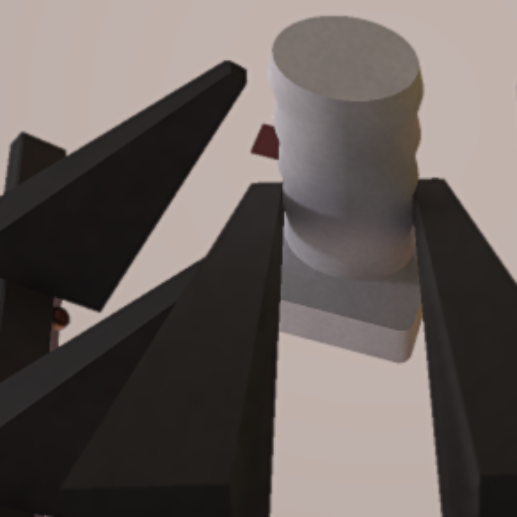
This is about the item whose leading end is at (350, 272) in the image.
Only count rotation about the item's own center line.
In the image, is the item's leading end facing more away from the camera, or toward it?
away
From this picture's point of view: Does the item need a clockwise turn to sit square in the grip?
no
